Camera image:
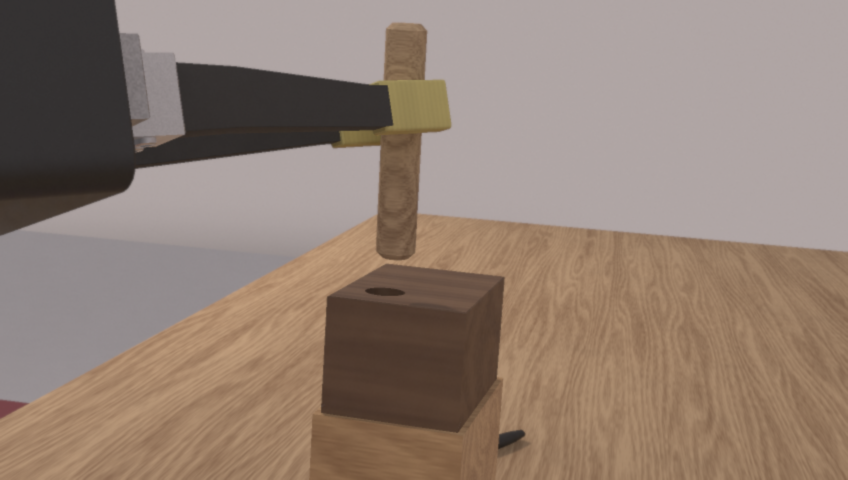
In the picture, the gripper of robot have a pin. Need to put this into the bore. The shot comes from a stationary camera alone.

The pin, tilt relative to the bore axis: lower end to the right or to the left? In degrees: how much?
0.7° right
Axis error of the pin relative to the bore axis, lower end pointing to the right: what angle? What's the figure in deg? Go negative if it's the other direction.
0.7
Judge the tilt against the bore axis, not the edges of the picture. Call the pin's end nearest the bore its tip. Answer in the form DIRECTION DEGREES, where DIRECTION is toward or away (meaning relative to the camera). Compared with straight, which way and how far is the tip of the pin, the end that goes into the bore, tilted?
away 3.3
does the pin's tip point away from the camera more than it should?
yes
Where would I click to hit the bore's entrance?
(385, 291)
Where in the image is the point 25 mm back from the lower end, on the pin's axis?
(399, 181)
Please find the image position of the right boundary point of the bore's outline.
(405, 293)
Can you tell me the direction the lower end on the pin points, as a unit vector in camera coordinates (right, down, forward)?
[-0.05, 0.98, 0.21]
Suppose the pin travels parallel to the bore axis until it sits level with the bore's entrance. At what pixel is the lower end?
(393, 292)
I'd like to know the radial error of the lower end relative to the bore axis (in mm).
3
